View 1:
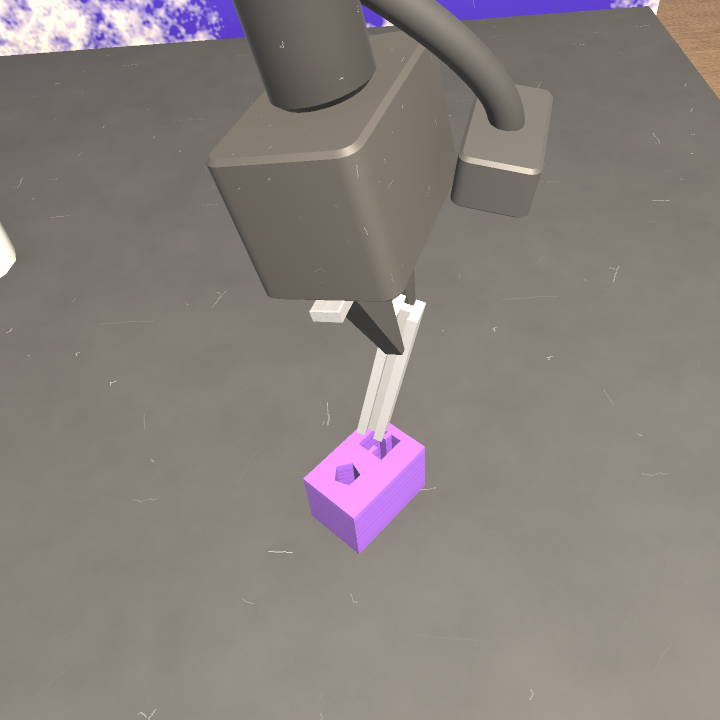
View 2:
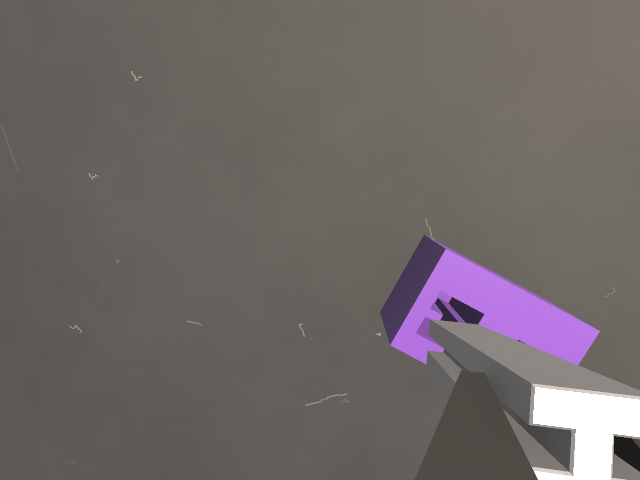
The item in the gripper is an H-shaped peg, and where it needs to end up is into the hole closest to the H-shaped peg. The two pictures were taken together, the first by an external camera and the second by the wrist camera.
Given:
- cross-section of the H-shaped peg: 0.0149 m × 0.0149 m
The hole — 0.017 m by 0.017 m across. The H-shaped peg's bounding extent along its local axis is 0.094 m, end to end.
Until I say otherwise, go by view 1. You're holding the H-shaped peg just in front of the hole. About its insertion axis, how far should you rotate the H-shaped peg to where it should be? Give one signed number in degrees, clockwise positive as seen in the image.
+23.0°

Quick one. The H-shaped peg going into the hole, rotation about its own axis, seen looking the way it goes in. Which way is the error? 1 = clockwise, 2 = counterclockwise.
2

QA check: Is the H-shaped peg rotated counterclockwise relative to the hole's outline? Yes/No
Yes

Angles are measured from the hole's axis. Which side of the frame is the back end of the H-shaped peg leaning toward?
Right

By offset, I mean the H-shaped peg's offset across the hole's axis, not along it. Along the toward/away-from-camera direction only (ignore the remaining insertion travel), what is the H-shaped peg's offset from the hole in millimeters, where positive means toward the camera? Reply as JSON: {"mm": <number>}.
{"mm": -2.8}

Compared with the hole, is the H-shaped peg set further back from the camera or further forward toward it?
Further back

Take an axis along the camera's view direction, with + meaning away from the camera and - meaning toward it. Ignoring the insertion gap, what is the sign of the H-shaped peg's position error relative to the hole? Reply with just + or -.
+

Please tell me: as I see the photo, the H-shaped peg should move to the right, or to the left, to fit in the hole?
To the right

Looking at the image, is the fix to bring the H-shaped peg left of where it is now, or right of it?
The fix is to bring it right.
